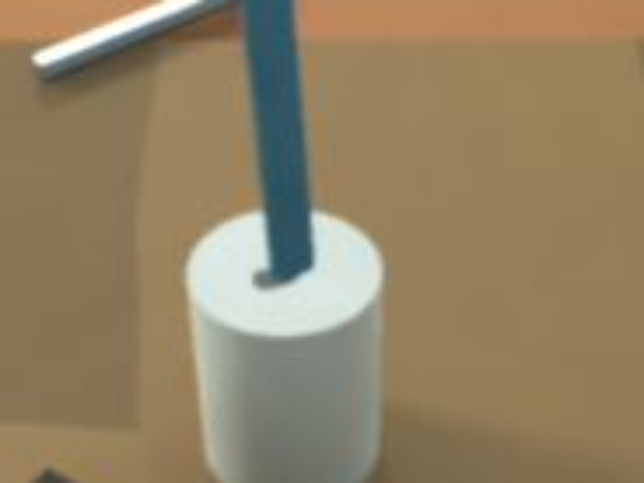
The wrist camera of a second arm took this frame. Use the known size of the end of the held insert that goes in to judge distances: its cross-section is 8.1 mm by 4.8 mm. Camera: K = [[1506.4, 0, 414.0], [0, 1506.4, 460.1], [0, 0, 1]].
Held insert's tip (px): (292, 269)
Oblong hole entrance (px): (275, 276)
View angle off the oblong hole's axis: 50 degrees
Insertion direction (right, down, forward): [-0.03, 0.68, 0.73]
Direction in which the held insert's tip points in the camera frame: [0.03, 0.74, 0.67]
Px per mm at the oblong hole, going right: 5.9
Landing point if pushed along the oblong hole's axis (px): (295, 324)
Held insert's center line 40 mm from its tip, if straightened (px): (284, 49)

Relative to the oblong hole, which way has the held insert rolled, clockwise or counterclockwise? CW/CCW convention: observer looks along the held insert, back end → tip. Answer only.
Counterclockwise

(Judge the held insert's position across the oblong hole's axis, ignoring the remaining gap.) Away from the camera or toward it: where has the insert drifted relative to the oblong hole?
Toward it

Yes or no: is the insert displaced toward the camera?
Yes

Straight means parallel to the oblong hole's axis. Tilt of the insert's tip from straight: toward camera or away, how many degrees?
Toward, 6°

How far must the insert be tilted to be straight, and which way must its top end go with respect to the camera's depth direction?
6 degrees, top end toward the camera

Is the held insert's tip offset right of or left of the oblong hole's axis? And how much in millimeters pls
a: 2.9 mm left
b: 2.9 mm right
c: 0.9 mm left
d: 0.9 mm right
b

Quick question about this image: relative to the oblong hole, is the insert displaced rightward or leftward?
It's displaced rightward.

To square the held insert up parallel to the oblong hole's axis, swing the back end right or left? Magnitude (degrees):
Right, 3 degrees
